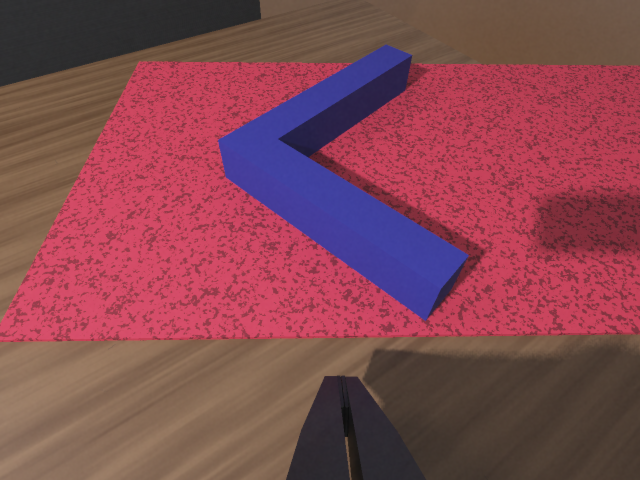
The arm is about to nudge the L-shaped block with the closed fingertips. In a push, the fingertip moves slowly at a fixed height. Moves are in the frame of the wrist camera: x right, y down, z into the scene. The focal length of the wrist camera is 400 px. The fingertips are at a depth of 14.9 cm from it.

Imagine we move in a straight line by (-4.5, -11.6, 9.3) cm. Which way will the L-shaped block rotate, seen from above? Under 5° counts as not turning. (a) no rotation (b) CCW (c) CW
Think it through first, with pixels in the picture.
The push goes from (340, 388) to (258, 140).
In the picture, it goes mostly up.
The center of mass is at (333, 151). Projected to the push's height, it's at (334, 139).
The push's line passes left of the center of mass.
Pushing up, left of the center of mass, turns it clockwise.
Answer: c
